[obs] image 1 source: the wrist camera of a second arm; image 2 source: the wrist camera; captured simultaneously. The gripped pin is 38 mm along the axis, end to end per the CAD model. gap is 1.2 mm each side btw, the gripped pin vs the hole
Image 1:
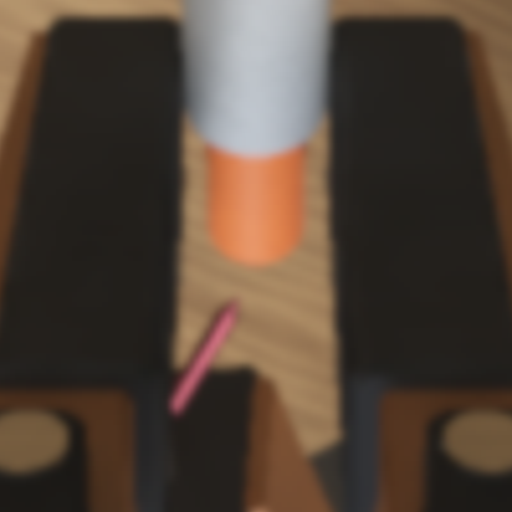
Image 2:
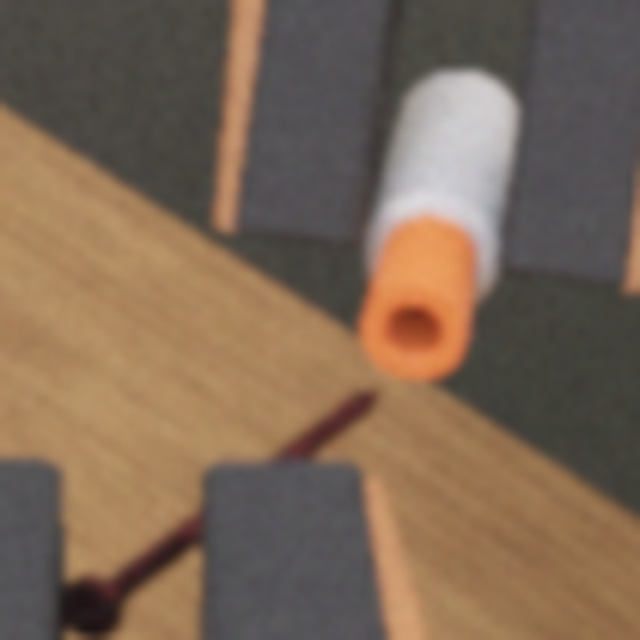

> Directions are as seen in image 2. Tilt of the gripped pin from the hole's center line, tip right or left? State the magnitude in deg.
Right, 20°
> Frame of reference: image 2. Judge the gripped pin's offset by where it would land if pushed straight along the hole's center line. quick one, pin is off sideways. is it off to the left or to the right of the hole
to the left
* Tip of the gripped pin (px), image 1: (238, 297)
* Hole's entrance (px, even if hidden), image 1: (255, 222)
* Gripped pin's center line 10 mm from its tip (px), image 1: (196, 365)
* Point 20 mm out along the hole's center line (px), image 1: (255, 369)
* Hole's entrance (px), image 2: (413, 332)
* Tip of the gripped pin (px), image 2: (379, 390)
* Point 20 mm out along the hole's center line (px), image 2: (385, 456)
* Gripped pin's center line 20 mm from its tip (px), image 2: (239, 496)
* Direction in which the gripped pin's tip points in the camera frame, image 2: [0.51, -0.22, 0.83]
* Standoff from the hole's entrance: 10.1 mm
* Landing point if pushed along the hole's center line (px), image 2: (393, 331)
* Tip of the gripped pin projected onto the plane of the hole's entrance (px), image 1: (237, 220)
